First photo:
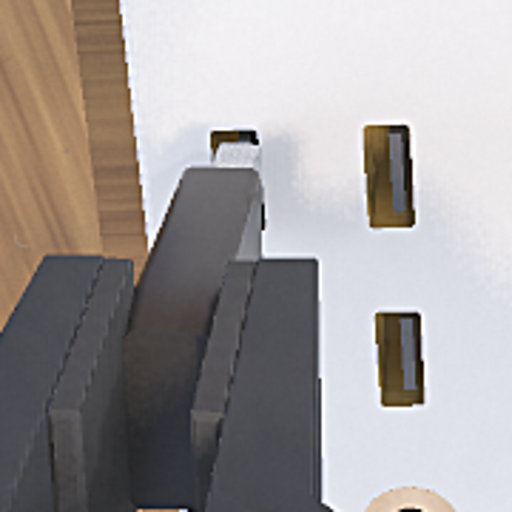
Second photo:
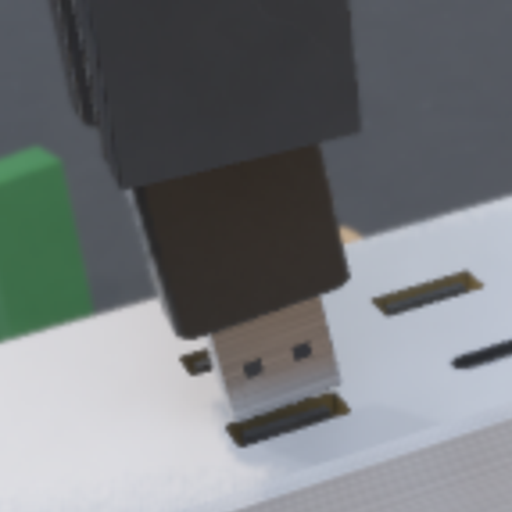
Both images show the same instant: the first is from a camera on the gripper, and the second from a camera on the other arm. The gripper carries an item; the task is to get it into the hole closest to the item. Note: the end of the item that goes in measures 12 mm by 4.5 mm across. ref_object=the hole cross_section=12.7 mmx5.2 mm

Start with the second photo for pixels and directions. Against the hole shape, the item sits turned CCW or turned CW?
CW

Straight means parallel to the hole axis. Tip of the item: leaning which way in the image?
Right

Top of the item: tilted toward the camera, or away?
Toward

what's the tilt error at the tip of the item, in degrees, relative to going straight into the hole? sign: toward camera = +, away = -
-2°

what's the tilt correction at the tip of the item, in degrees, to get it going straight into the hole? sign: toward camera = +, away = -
+2°

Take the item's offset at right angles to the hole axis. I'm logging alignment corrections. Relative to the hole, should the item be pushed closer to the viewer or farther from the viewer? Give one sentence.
It should be pushed closer to the viewer.
